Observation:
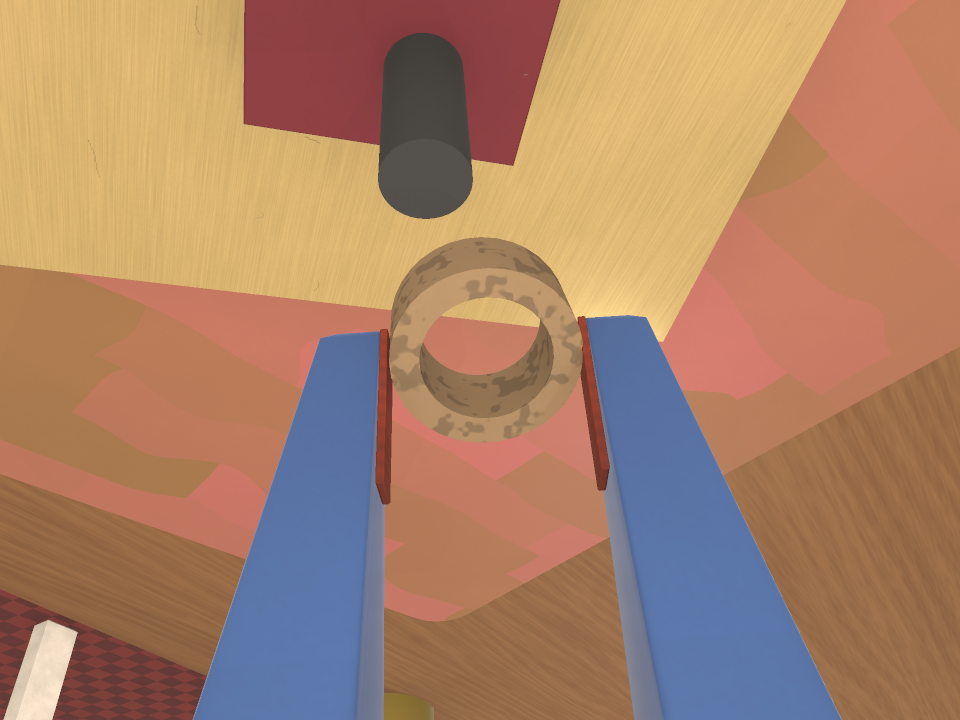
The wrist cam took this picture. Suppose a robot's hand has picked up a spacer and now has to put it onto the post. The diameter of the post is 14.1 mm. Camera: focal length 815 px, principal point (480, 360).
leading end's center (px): (479, 321)
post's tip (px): (425, 180)
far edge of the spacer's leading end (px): (482, 397)
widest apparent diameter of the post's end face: 95 px
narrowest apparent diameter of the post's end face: 80 px
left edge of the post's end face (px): (378, 182)
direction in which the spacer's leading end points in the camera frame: [-0.08, -0.45, 0.89]
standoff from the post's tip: 32.7 mm
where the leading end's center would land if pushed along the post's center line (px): (467, 164)
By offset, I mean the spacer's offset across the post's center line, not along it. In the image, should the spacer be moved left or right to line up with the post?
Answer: Left
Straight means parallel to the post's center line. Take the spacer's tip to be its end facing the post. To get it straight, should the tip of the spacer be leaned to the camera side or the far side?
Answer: Lean it 20° to the camera side.
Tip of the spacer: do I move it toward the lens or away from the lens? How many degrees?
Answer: Toward the lens, 20°
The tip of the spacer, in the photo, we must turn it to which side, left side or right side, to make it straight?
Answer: right
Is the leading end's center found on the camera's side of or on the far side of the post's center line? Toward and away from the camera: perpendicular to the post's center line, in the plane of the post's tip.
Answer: camera's side
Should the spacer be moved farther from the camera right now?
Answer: Yes
